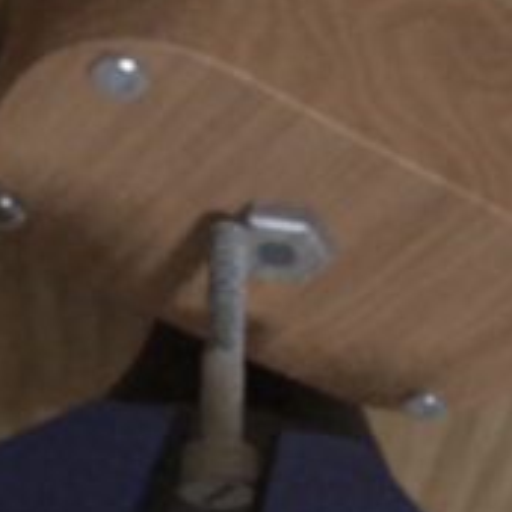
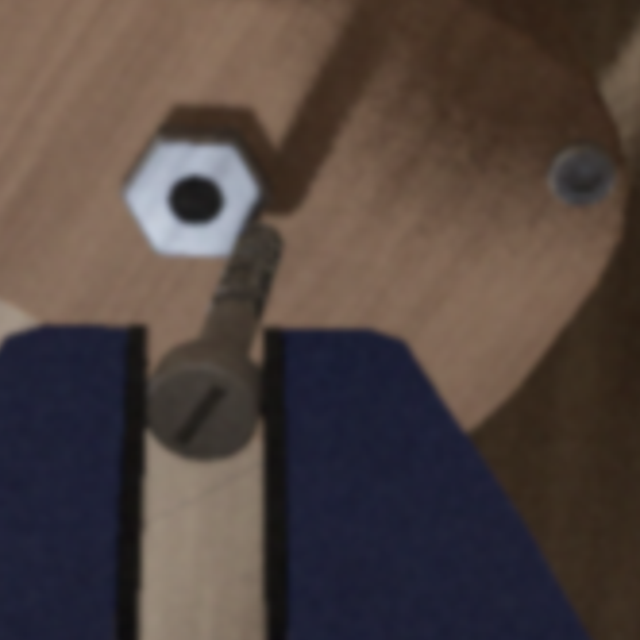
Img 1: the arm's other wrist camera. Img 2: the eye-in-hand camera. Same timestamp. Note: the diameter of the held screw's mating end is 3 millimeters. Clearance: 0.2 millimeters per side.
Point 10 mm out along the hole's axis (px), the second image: (185, 273)
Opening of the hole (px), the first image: (275, 254)
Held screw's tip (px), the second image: (259, 243)
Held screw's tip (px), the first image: (227, 232)

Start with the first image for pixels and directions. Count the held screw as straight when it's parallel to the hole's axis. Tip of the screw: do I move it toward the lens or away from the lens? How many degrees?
Away from the lens, 2°
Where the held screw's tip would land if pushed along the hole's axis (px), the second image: (259, 241)

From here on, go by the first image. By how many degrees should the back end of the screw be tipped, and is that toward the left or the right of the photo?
6°, toward the left.
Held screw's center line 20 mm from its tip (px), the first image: (219, 462)
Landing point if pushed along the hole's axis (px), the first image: (228, 229)

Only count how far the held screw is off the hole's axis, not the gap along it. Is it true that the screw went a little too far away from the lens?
No

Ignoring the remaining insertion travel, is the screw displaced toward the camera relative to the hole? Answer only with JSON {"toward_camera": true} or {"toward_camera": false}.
{"toward_camera": true}
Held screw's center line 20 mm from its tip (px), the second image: (207, 393)
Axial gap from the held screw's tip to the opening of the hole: 0 mm
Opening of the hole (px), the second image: (195, 200)
